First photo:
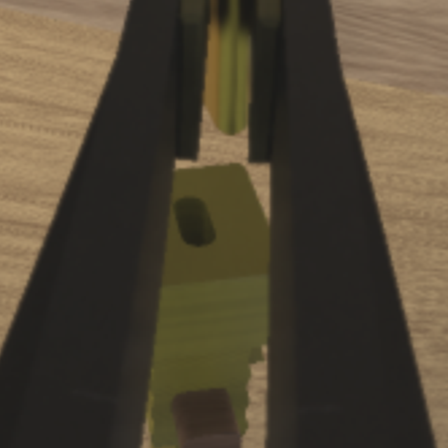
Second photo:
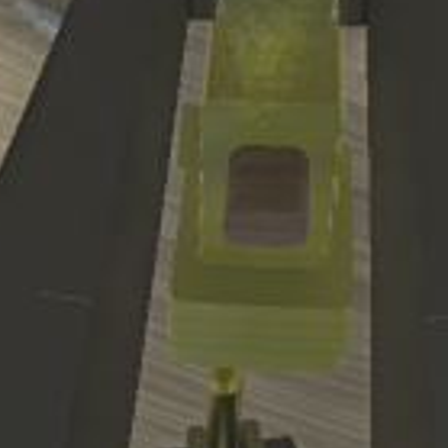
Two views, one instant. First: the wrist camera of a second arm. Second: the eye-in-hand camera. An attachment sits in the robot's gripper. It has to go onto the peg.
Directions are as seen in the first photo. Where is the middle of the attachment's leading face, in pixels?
(193, 220)
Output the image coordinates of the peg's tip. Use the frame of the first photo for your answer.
(224, 117)
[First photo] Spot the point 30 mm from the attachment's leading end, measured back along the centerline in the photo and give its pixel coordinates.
(190, 421)
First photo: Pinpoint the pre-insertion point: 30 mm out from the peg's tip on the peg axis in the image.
(217, 345)
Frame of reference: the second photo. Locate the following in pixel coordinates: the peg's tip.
(227, 357)
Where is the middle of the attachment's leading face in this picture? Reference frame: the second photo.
(261, 284)
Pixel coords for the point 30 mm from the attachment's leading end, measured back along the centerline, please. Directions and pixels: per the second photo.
(276, 38)
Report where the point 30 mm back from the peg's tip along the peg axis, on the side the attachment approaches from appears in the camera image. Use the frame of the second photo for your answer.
(235, 145)
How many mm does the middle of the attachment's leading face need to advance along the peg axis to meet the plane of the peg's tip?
12.0 mm
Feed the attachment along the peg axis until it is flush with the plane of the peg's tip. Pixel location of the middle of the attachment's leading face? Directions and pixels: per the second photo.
(256, 359)
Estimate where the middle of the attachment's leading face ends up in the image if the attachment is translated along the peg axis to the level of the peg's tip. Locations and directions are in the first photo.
(194, 120)
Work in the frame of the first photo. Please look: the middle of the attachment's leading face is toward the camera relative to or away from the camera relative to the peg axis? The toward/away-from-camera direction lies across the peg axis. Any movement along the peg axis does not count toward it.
toward
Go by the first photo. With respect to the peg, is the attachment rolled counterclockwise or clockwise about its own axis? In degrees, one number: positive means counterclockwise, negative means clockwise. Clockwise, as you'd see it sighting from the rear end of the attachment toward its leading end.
3
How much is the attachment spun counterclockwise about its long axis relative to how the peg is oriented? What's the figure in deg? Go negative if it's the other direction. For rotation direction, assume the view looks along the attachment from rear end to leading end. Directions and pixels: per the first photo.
3
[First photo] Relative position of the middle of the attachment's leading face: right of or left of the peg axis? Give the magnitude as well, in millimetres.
left, 2.9 mm
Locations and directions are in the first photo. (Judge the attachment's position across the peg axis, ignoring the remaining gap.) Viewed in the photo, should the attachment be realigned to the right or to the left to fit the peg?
Right
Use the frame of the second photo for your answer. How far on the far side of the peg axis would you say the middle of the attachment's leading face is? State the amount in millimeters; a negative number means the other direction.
-0.1
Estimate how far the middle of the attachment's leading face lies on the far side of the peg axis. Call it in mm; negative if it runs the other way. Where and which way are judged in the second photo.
-0.1
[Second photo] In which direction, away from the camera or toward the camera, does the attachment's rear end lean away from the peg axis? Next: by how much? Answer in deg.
0 degrees
